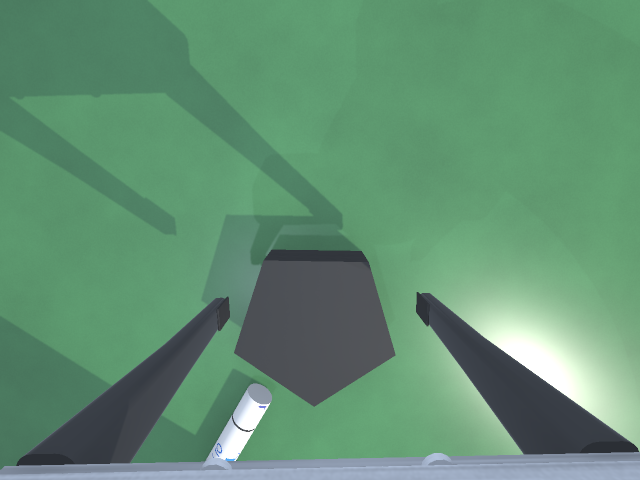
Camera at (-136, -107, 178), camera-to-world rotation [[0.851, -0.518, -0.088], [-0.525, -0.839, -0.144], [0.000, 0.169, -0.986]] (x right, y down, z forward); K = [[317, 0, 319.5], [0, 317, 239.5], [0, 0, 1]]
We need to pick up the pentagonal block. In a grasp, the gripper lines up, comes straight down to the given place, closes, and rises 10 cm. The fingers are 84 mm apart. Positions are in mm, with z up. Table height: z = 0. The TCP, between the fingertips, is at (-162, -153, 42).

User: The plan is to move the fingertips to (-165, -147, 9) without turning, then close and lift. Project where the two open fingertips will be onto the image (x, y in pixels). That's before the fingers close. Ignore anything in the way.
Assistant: (235, 278) and (388, 275)

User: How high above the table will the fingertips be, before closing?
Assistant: 9 mm

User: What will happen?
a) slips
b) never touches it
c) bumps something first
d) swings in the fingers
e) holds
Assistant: e

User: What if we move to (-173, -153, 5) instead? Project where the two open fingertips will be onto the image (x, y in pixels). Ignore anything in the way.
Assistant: (231, 291) and (379, 288)
